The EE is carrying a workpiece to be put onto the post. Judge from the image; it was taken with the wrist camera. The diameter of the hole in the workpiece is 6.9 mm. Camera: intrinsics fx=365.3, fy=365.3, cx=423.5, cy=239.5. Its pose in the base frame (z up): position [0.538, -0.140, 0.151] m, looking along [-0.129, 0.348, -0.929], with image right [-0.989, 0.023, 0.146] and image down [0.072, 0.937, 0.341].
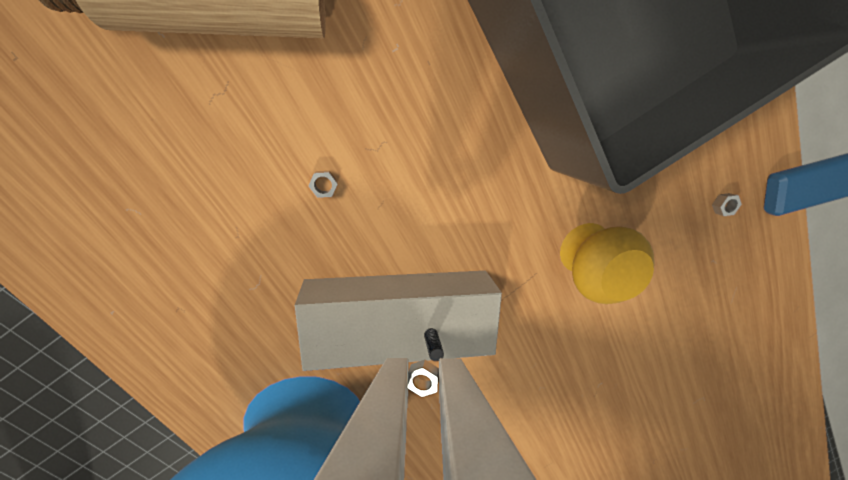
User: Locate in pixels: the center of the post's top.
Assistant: (436, 355)
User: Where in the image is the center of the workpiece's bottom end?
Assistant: (424, 372)
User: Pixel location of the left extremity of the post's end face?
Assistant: (429, 357)
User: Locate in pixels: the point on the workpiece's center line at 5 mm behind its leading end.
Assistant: (422, 382)
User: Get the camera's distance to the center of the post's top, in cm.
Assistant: 14.6 cm
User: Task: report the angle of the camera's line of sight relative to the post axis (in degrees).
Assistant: 39
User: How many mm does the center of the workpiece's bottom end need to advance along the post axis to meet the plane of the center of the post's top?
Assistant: 13.3 mm
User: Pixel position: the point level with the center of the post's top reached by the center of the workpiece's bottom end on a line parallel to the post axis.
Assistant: (419, 348)
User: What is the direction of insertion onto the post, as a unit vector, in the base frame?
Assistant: [0.00, 0.00, -1.00]
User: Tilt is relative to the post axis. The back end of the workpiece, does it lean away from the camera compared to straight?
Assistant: No
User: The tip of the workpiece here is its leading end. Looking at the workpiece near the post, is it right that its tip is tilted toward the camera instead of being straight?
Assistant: No
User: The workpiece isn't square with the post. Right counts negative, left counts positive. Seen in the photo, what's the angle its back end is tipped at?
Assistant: 18°
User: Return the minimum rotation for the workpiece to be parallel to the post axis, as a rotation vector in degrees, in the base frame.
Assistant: [-1, -19, 0]
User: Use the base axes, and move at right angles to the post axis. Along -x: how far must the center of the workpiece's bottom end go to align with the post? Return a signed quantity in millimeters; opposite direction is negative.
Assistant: +6.5
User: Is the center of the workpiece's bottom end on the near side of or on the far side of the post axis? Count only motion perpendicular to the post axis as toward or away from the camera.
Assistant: Near side
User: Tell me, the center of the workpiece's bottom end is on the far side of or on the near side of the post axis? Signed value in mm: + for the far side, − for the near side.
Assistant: -5.3
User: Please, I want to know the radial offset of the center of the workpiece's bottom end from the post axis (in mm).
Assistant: 7.7
